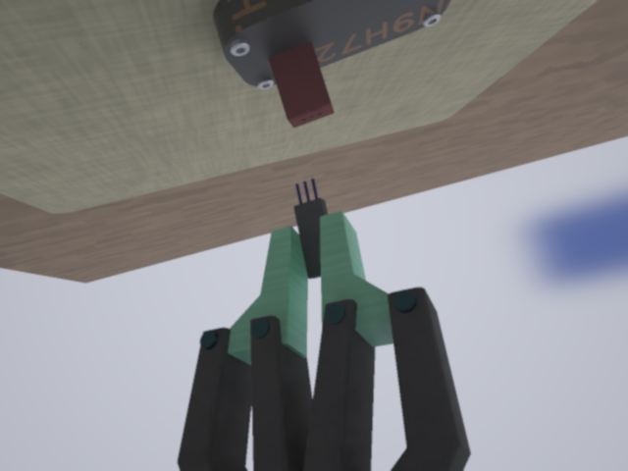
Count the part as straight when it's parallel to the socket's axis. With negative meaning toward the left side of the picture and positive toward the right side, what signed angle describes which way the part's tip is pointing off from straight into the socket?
+5.0°

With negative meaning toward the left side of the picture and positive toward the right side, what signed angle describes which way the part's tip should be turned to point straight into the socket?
-5.0°

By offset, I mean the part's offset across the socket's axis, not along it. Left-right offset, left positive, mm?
8 mm

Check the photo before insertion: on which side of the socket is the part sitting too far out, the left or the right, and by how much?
The left, 8 mm

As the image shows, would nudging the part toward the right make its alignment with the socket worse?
No

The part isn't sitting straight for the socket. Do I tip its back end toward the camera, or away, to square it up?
Away

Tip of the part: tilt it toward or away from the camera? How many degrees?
Toward, 6.7°

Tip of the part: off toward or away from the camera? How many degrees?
Away, 6.7°
